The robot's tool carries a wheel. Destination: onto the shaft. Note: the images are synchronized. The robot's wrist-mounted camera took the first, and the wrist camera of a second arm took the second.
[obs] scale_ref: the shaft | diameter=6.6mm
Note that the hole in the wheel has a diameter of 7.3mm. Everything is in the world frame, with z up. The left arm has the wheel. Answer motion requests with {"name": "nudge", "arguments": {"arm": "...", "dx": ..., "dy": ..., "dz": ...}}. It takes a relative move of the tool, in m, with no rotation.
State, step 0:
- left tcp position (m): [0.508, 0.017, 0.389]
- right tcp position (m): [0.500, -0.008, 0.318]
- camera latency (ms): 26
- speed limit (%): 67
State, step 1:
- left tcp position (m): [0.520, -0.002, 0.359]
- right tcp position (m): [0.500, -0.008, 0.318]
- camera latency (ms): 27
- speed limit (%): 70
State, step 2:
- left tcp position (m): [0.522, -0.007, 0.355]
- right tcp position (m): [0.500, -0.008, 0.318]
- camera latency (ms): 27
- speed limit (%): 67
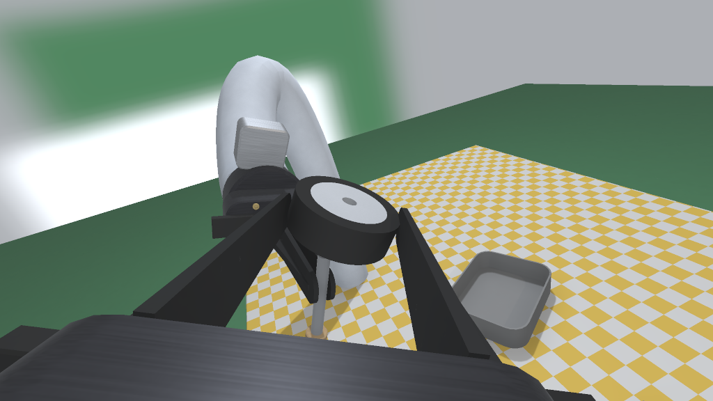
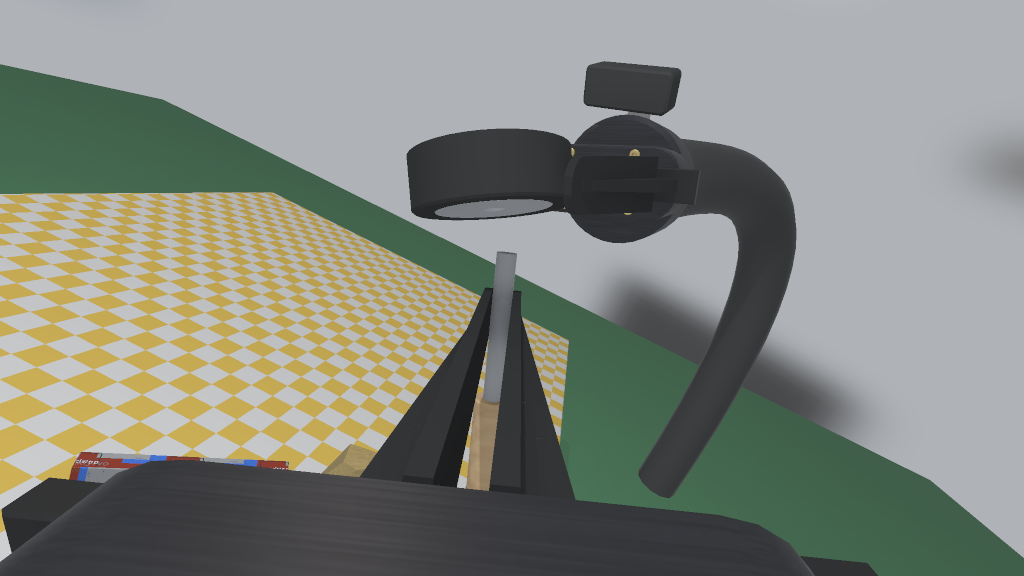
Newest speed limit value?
67%
